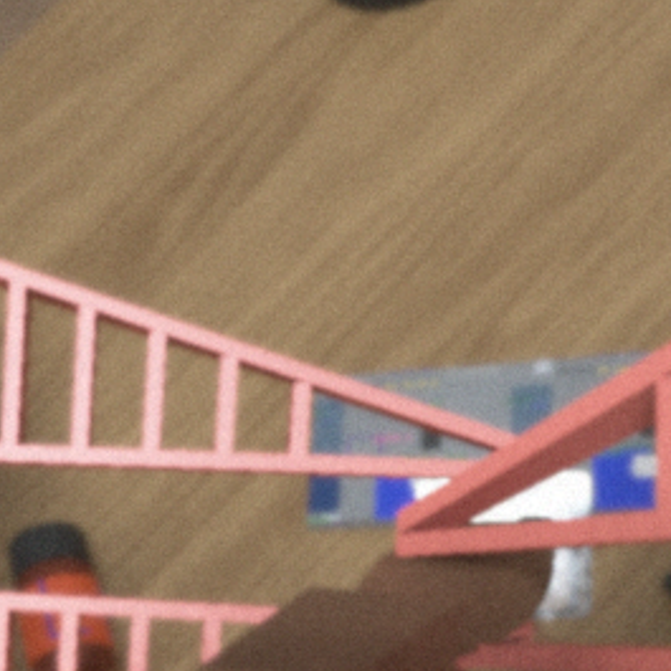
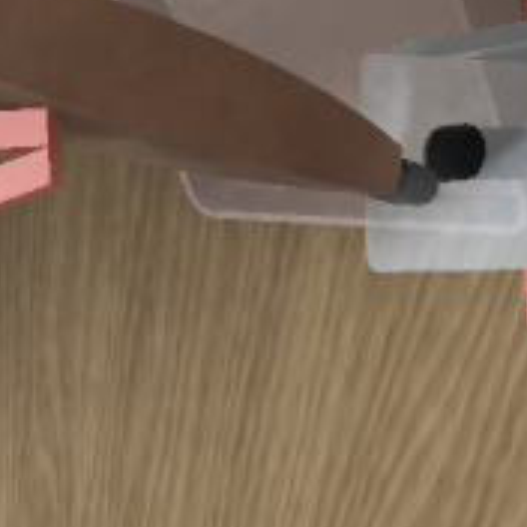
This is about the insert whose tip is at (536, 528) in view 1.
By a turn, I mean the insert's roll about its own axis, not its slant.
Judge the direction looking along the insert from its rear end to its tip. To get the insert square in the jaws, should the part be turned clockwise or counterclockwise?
counterclockwise

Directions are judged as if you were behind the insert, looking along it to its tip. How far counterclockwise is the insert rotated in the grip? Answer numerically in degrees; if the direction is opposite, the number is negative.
-6

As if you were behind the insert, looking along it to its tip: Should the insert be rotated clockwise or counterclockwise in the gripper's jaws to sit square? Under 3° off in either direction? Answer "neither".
counterclockwise
